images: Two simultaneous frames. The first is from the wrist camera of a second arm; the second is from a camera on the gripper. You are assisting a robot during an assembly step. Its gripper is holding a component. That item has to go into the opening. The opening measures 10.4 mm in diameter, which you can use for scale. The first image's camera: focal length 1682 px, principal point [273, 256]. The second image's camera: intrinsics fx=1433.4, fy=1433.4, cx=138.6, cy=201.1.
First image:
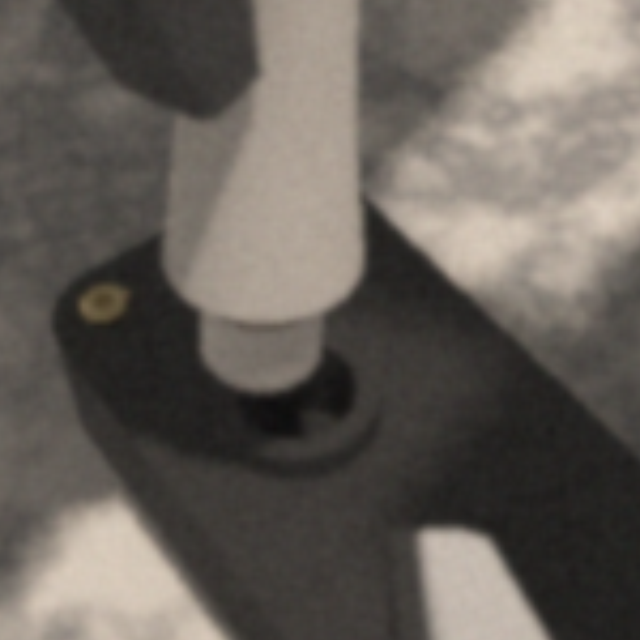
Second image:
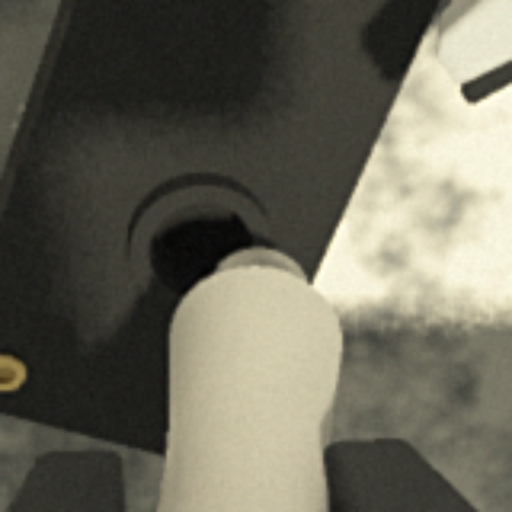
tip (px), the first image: [261, 351]
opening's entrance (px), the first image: [296, 389]
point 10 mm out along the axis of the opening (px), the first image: [284, 312]
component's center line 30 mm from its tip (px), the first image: [267, 23]
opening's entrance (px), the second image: [201, 251]
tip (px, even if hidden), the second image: [259, 291]
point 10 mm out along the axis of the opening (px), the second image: [211, 300]
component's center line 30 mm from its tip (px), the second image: [245, 478]
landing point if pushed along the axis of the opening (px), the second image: [245, 241]
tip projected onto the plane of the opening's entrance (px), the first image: [274, 430]
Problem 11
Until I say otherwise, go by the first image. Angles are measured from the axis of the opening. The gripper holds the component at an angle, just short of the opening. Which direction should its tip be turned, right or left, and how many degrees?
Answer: Right, 8 degrees
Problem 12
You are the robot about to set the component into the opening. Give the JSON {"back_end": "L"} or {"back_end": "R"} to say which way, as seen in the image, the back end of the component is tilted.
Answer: {"back_end": "R"}
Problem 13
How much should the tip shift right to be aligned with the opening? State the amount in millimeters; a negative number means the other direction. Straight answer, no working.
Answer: 2.3
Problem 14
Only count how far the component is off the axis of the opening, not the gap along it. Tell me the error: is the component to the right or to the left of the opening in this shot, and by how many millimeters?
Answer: To the left, 2.3 millimeters
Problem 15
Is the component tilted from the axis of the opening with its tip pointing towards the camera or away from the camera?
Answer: towards
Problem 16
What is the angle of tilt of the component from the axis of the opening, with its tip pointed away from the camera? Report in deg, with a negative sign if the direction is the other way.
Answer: -6
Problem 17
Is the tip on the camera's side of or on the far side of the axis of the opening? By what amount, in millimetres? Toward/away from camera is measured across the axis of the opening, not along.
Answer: camera's side, 3.8 mm
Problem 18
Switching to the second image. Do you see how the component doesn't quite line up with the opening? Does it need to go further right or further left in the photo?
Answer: It needs to go further left.
